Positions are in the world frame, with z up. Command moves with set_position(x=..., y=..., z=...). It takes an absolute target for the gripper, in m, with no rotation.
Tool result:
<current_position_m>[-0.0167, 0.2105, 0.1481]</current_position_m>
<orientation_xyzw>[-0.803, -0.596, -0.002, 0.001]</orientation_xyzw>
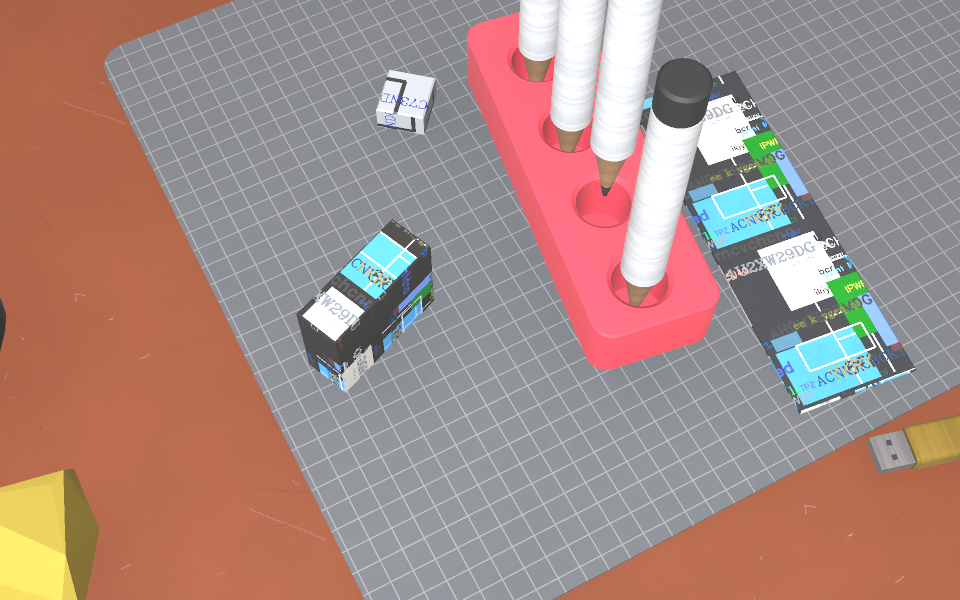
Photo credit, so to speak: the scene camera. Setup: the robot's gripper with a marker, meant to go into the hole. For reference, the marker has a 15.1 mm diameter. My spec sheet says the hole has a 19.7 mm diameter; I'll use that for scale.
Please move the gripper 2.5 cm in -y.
set_position(x=-0.0167, y=0.1855, z=0.1481)
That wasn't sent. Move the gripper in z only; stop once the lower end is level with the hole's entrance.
set_position(x=-0.0167, y=0.2105, z=0.1447)
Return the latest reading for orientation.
[-0.803, -0.596, -0.002, 0.001]
